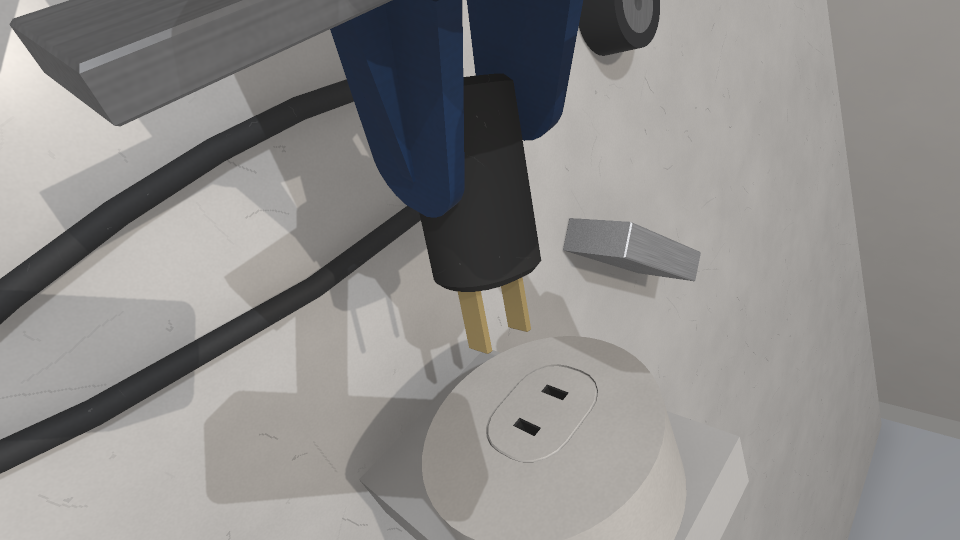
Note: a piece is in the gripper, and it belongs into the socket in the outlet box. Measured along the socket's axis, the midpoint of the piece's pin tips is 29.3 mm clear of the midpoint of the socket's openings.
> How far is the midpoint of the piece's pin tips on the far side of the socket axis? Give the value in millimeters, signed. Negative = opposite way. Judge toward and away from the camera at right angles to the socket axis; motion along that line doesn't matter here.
-4.2

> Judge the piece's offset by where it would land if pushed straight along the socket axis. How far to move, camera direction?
4.2 mm away from the camera.

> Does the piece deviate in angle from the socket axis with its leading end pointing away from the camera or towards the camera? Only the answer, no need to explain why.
Towards

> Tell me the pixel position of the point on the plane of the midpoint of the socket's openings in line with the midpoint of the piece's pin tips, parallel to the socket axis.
[541, 422]

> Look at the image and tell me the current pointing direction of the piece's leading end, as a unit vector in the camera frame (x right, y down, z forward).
[0.18, 0.95, 0.26]

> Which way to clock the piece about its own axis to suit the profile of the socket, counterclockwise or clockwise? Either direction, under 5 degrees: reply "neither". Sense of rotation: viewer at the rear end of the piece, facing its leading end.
neither

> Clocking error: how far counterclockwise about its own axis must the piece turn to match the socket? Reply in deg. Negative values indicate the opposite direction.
0

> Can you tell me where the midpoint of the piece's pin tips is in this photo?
[500, 339]

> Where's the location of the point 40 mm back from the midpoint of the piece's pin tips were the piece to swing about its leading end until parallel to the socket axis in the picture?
[427, 189]

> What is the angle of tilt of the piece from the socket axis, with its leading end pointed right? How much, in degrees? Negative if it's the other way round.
-14

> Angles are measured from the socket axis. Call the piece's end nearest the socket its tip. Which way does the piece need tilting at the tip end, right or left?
Right

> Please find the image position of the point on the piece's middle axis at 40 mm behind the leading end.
[468, 167]

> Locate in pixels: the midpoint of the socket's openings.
[541, 409]

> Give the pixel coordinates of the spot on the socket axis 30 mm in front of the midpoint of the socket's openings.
[501, 325]
